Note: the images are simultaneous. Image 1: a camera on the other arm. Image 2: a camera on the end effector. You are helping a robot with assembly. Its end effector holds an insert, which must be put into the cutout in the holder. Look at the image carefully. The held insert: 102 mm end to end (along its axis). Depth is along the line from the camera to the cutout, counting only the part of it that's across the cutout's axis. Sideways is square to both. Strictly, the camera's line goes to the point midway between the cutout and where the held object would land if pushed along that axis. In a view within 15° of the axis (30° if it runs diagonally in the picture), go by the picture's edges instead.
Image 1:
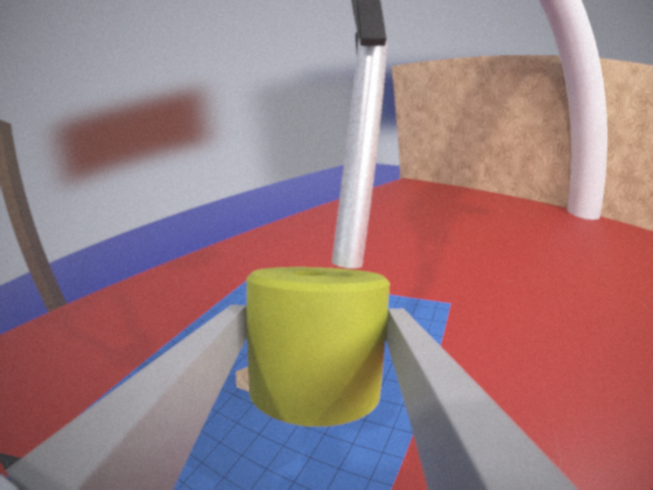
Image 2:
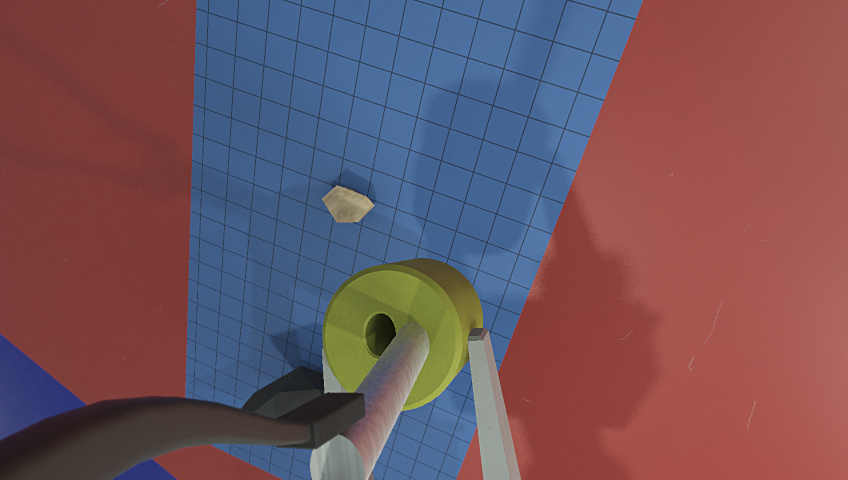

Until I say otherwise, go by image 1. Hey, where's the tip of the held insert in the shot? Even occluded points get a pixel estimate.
[346, 263]

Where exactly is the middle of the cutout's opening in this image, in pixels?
[310, 273]

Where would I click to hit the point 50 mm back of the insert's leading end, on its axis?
[361, 147]

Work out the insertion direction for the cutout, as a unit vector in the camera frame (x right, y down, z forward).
[-0.04, 1.00, 0.02]

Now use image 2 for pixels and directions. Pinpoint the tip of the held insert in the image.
[413, 343]

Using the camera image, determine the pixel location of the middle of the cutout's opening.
[379, 335]

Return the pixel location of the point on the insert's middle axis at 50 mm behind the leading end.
[386, 388]

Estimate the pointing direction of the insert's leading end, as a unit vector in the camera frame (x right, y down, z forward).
[0.16, -0.12, 0.98]

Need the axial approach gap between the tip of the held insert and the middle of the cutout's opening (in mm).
5 mm

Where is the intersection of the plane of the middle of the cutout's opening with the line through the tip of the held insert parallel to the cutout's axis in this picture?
[416, 341]

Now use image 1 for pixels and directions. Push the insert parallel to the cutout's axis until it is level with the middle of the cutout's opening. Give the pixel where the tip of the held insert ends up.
[346, 275]

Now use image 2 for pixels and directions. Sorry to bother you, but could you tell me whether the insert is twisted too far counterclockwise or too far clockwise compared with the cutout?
Counterclockwise

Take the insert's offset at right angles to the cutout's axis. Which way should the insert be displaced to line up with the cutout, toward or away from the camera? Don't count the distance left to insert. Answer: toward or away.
away

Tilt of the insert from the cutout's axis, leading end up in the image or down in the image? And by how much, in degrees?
up, 8°

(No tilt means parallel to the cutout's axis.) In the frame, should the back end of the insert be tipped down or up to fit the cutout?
up

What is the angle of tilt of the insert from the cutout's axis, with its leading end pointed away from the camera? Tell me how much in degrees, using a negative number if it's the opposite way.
2

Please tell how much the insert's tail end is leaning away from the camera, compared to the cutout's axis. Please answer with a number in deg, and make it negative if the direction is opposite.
-2
